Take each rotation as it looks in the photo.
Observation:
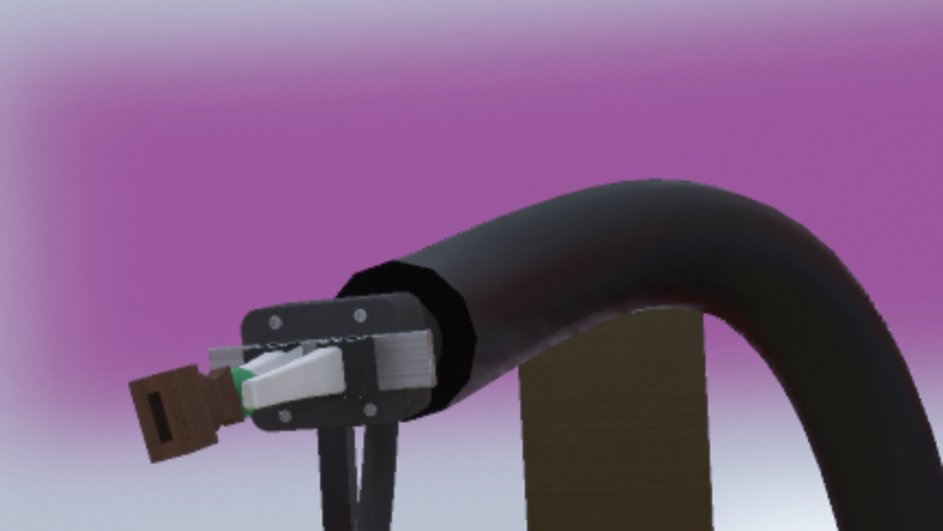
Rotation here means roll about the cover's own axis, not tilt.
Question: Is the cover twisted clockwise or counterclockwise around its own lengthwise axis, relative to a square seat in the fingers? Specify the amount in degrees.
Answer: 10.5 degrees counterclockwise
